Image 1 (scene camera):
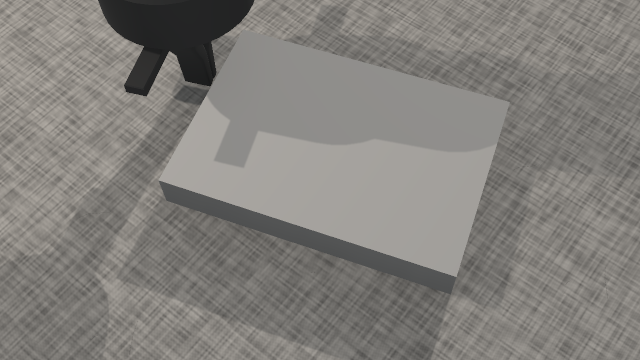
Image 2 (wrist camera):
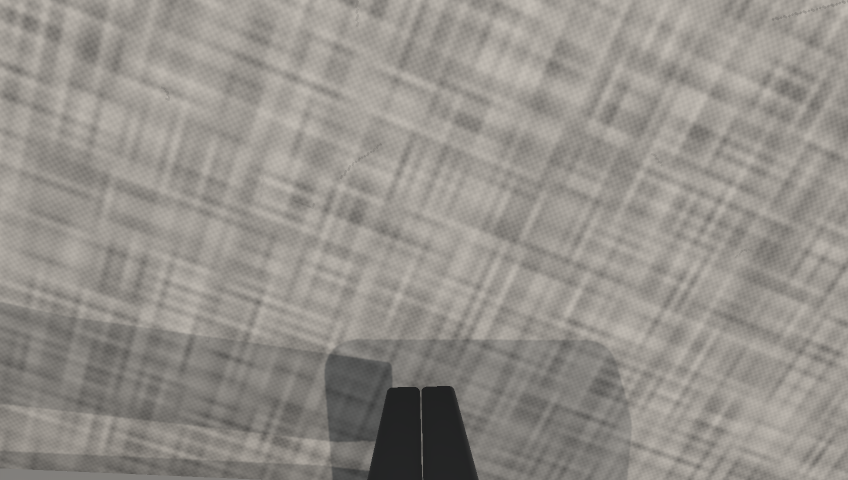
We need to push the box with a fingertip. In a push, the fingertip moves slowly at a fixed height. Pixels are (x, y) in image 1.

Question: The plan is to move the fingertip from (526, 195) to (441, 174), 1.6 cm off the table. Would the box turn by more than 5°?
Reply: No
